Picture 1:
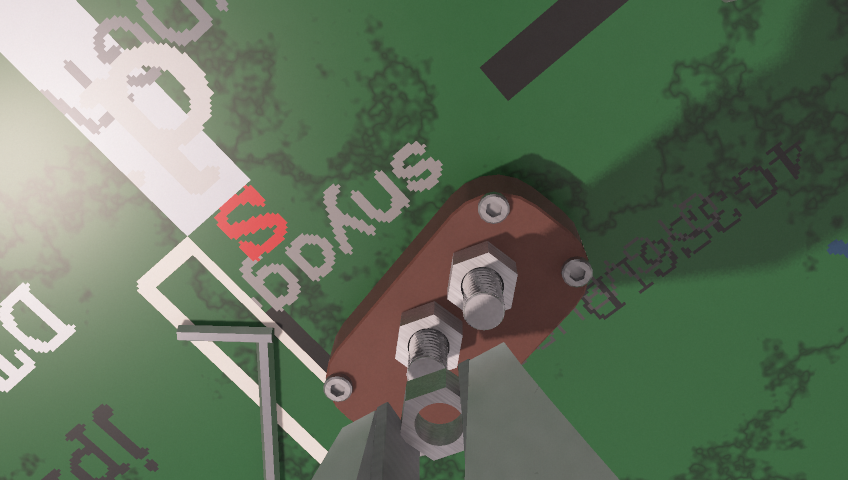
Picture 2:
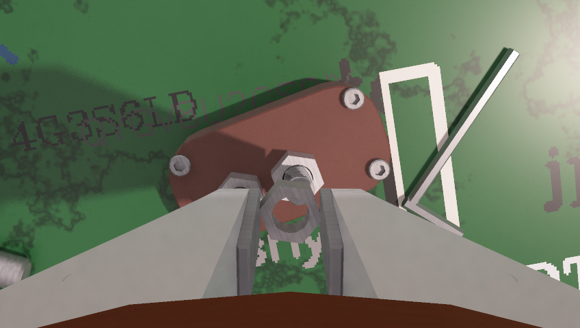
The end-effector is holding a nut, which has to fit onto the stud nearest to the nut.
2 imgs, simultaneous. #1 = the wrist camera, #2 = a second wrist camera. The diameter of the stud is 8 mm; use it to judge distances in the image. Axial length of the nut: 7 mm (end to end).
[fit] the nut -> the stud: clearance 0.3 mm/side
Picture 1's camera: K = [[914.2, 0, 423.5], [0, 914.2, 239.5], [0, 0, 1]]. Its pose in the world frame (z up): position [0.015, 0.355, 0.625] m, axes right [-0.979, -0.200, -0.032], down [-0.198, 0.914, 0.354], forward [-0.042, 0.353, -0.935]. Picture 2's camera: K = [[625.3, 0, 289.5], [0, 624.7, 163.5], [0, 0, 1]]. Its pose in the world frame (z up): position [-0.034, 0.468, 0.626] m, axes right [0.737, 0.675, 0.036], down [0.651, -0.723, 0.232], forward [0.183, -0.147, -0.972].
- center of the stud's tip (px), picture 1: (427, 375)
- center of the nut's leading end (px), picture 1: (439, 403)
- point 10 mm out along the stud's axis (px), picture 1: (425, 402)
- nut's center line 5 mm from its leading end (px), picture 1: (439, 418)
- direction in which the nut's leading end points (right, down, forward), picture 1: [0.02, -0.37, 0.93]
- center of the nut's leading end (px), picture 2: (289, 206)
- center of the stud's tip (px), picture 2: (300, 191)
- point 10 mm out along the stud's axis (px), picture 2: (302, 202)
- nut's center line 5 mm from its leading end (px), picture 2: (290, 212)
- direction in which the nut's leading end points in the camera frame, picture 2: [-0.04, -0.21, 0.98]
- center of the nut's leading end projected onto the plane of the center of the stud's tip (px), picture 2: (287, 191)
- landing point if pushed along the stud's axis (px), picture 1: (440, 367)

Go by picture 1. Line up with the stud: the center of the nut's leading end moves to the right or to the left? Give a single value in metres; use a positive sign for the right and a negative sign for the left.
-0.0026

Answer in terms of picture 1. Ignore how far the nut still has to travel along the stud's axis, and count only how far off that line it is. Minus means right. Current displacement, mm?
-2.6 mm

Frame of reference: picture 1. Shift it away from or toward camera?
Away

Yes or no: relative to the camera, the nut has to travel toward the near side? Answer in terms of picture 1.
No

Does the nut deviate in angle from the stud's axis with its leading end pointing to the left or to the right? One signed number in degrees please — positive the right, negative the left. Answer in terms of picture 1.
-0.6

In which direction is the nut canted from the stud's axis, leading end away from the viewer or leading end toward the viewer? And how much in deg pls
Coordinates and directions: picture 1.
toward, 0.9°
